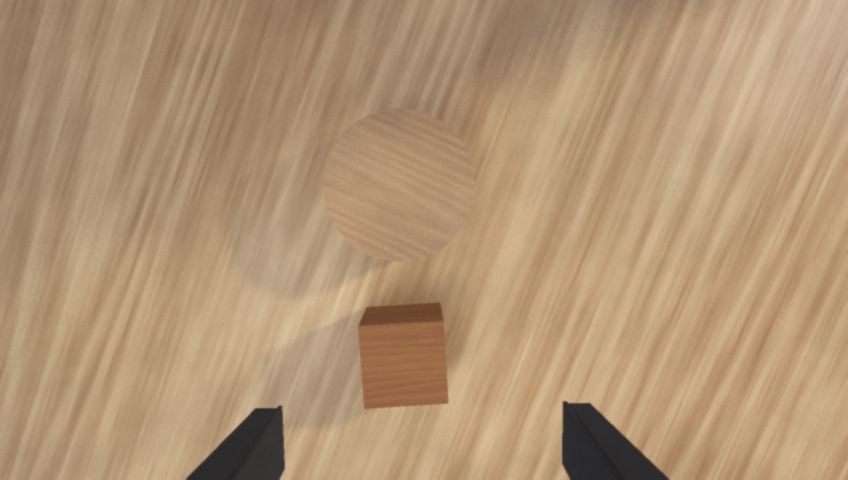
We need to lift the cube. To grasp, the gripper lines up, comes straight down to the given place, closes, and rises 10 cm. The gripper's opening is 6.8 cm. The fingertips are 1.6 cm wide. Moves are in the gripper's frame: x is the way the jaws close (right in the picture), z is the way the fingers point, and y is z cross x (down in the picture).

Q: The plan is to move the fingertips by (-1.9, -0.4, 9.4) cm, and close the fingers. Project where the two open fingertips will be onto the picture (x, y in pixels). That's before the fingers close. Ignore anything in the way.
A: (295, 323) and (455, 321)

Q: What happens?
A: It's held firmly, and lifts cleanly.

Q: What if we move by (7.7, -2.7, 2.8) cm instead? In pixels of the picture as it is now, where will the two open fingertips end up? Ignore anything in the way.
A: (569, 298) and (800, 295)

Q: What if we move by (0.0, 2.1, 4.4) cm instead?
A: (321, 436) and (525, 432)

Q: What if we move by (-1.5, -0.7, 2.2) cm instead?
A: (249, 377) and (487, 373)

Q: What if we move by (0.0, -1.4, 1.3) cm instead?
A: (295, 362) and (548, 358)

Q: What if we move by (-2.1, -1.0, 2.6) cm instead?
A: (232, 362) and (465, 358)

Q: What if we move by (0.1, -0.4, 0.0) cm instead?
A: (287, 420) and (566, 416)

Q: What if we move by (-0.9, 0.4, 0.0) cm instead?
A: (248, 455) and (525, 450)
